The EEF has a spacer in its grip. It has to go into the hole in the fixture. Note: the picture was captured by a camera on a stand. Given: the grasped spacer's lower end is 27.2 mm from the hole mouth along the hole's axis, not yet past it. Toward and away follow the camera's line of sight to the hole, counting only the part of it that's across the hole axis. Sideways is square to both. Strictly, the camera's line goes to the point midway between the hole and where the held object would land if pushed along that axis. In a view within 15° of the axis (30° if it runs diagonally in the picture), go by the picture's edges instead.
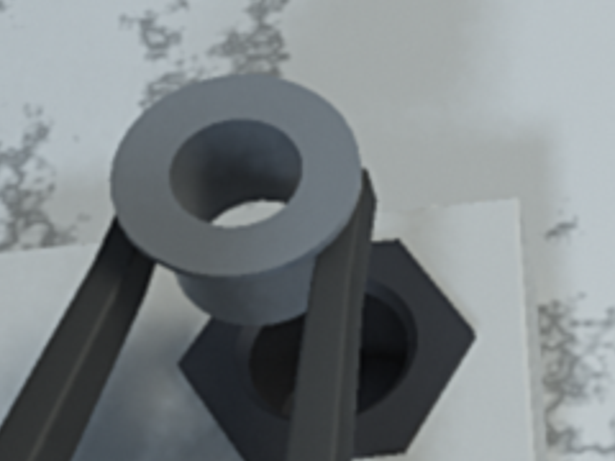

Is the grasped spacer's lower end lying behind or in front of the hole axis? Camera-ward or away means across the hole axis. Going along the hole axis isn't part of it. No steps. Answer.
Behind

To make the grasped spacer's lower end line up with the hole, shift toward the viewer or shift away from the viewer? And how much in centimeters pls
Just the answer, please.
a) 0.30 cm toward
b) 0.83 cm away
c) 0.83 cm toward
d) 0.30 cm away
a

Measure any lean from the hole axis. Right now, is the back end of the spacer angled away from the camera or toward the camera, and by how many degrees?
Toward the camera, 6 degrees

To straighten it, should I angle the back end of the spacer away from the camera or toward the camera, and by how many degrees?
Away from the camera, 6 degrees

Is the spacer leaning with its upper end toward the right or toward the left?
Its upper end is leaning toward the right.

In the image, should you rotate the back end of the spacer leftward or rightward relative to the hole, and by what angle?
Leftward, 3°
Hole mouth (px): (326, 347)
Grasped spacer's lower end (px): (260, 252)
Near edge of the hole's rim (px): (350, 407)
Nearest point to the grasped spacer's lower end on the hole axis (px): (291, 255)
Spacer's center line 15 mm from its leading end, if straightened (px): (237, 196)
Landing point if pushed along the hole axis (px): (296, 343)
